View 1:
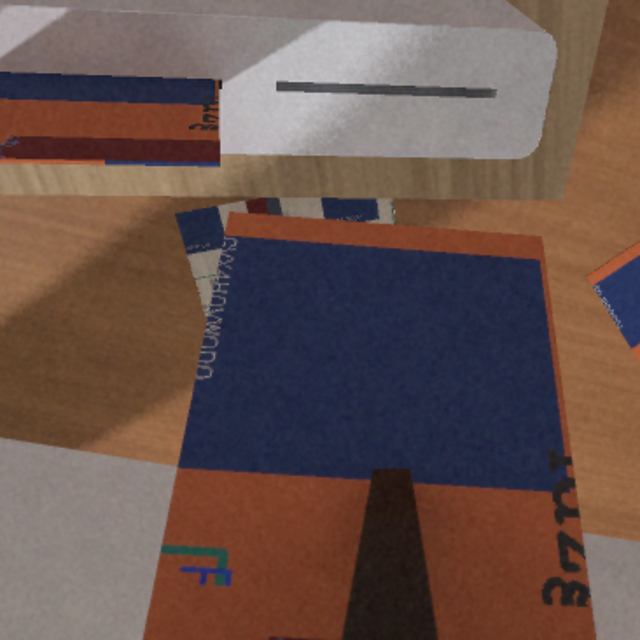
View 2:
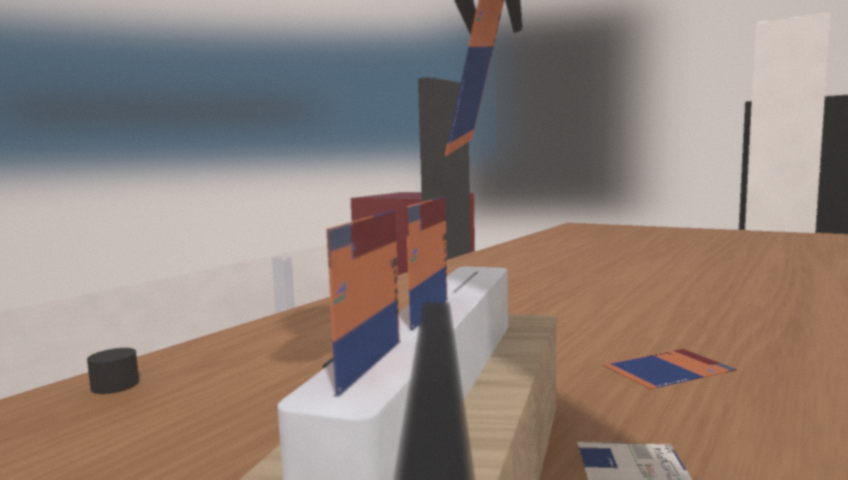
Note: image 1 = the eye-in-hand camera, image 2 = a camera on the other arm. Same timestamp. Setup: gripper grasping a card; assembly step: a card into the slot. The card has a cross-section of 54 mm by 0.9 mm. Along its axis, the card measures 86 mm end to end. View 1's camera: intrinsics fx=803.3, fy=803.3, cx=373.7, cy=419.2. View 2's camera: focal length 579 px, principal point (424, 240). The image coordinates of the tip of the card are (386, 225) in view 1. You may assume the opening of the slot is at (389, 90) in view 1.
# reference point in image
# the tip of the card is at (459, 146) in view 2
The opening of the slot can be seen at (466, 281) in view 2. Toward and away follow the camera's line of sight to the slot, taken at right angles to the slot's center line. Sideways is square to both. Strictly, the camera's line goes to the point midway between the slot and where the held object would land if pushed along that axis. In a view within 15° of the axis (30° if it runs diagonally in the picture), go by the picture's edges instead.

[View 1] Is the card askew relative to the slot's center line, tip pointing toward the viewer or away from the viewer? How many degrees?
Toward, 10.2 degrees
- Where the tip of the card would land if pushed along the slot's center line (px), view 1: (335, 92)
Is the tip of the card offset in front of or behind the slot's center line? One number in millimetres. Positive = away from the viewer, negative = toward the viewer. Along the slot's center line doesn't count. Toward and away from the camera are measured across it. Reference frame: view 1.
-6
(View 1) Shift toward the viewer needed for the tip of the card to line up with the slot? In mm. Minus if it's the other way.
-6
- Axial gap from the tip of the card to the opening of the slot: 76 mm
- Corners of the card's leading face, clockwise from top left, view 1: (237, 211), (534, 234), (532, 238), (237, 215)
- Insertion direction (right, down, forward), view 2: [0.03, 0.99, 0.15]
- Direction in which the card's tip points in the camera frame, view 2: [-0.19, 0.91, 0.37]
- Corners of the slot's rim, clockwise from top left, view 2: (451, 292), (475, 271), (479, 271), (456, 292)
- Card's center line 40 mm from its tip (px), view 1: (381, 412)
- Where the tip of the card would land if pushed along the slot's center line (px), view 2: (462, 286)
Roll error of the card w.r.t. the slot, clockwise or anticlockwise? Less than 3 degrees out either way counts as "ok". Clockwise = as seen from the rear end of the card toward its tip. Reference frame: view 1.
ok
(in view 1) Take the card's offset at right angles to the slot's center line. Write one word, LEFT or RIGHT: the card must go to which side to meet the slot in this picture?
RIGHT
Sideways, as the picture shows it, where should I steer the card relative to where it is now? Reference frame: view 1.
Further right
